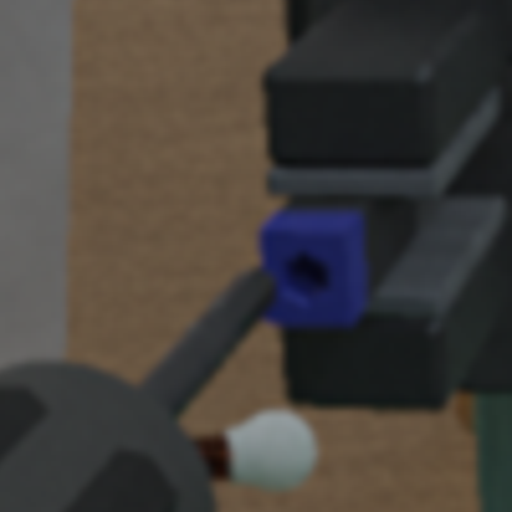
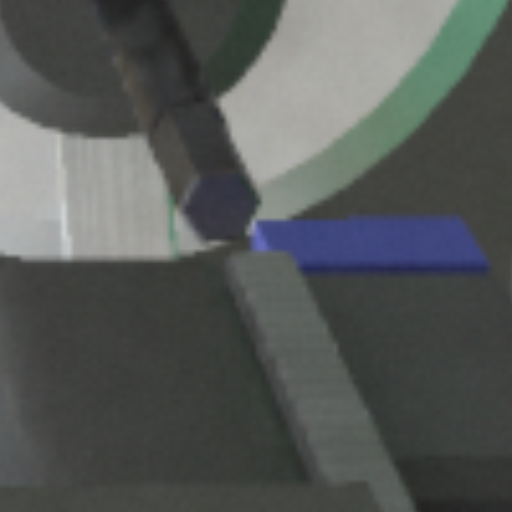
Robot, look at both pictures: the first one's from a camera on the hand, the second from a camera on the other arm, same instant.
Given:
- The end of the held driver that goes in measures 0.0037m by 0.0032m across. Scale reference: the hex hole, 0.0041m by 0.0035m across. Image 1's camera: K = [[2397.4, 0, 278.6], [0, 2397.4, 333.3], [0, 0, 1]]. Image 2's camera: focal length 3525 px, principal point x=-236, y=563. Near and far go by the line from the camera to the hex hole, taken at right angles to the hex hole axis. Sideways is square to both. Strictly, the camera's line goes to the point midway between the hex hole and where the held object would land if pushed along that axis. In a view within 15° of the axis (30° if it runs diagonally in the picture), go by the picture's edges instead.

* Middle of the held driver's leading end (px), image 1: x=257, y=287
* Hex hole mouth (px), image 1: x=304, y=278
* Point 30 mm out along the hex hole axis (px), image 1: x=193, y=416
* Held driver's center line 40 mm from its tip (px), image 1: x=75, y=498
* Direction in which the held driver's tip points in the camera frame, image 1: [0.27, -0.34, 0.90]
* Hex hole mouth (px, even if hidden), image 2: x=351, y=307
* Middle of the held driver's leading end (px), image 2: x=219, y=207
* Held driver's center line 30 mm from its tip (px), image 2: x=137, y=21
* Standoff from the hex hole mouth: 12.3 mm
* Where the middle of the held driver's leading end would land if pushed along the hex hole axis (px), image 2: x=262, y=304
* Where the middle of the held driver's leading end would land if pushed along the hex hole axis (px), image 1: x=299, y=237

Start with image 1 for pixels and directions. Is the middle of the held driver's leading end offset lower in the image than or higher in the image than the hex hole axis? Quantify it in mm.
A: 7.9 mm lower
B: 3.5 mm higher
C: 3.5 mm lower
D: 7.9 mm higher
B

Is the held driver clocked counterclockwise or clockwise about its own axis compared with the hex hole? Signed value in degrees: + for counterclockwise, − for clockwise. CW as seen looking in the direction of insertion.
-6

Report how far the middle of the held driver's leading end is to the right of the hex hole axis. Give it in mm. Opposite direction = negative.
-0.4

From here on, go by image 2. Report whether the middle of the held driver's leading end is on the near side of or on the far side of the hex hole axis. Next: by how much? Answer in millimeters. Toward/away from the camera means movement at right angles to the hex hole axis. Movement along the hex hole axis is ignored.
Near side, 1.8 mm

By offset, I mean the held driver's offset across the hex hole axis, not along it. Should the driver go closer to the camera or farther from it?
Farther
